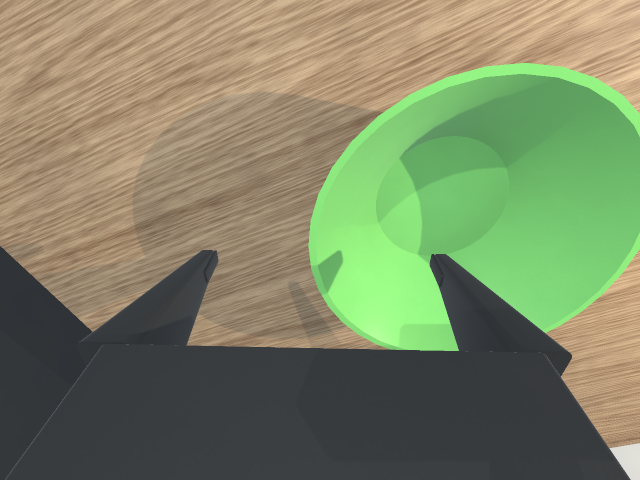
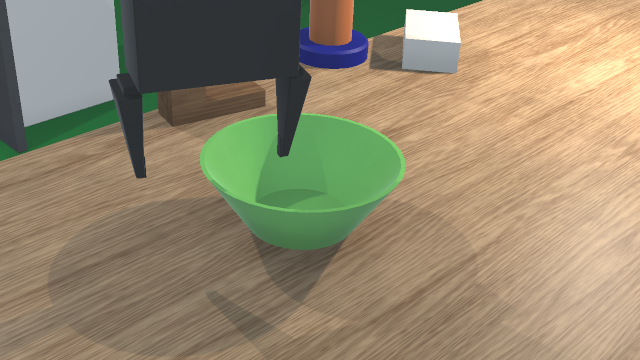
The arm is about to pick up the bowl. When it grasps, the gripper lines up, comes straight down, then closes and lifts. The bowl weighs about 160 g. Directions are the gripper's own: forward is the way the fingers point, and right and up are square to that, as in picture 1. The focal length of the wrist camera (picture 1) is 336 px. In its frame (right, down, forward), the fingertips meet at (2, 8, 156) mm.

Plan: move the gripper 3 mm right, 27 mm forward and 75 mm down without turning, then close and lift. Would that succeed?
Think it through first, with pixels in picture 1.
Open fingertips: (251, 327) and (403, 330)
Their height above the table: 35 mm
Way in: a finger hits the bowl at (412, 353).
Answer: No
